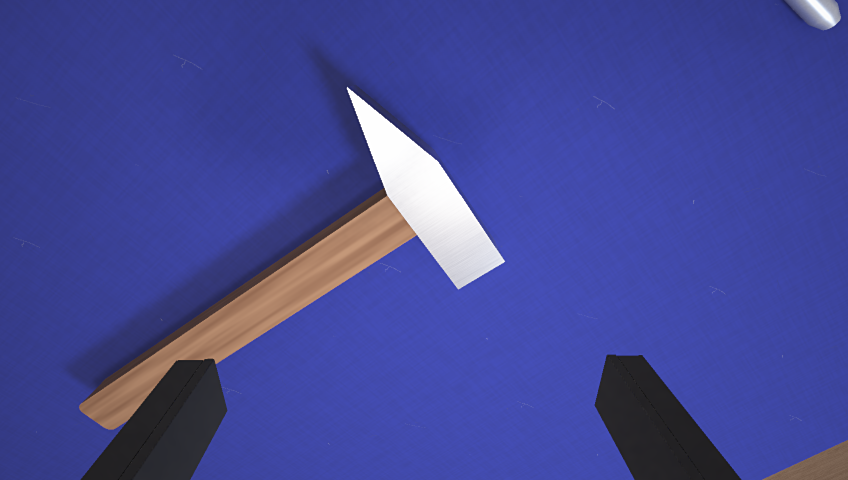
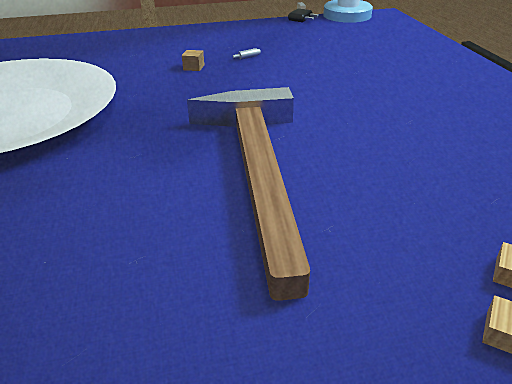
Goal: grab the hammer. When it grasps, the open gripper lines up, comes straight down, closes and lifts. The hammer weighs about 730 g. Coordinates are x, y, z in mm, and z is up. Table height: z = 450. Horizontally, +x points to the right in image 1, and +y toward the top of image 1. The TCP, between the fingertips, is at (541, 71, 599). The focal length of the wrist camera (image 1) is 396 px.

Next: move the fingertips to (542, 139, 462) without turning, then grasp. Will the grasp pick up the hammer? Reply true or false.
false
